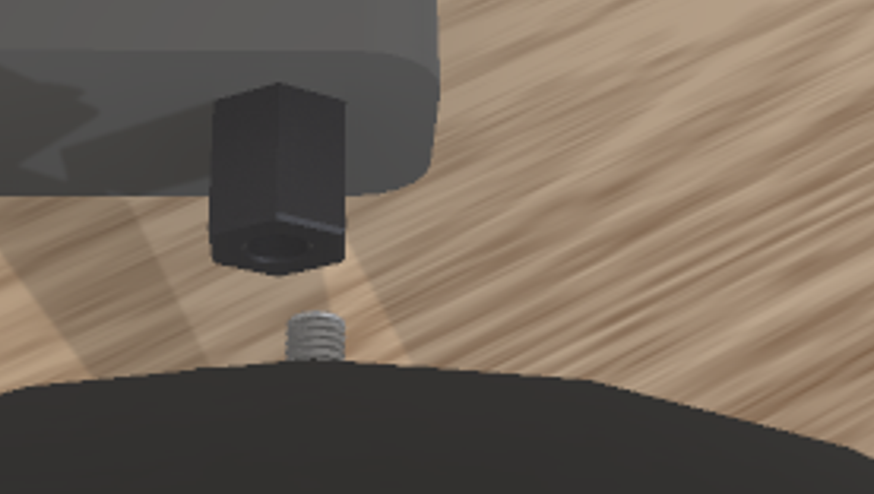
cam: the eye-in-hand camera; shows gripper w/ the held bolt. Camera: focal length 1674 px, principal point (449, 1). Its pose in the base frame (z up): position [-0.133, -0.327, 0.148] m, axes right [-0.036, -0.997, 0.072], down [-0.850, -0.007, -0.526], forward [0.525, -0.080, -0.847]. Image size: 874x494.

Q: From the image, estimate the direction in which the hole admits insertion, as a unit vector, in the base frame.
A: [1.00, 0.00, 0.00]
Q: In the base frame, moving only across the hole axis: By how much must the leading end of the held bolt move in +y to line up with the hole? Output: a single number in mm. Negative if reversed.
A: 3.3
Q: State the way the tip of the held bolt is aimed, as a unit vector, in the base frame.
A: [1.00, -0.01, -0.04]
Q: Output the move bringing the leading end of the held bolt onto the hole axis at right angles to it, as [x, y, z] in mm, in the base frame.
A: [0.0, 3.3, 0.0]
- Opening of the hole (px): (277, 249)
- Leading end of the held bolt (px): (316, 322)
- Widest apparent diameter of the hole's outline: 65 px
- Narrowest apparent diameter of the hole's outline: 26 px
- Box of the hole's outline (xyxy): [245, 236, 309, 262]
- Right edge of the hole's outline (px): (310, 249)
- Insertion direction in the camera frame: [-0.04, -0.85, 0.53]
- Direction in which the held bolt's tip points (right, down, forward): [-0.03, -0.83, 0.56]
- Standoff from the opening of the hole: 6.5 mm
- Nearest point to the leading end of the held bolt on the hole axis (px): (276, 322)
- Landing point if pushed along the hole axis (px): (316, 249)
